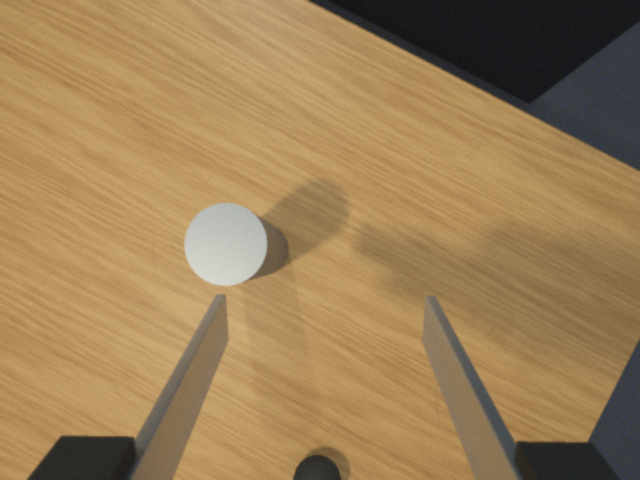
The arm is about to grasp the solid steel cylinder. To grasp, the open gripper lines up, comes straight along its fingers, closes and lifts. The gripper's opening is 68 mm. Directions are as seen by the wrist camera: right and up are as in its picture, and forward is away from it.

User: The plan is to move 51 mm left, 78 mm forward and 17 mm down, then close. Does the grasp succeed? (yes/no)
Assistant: no

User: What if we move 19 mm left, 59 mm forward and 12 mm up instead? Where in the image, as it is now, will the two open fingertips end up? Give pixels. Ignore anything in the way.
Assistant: [213, 270] and [355, 271]
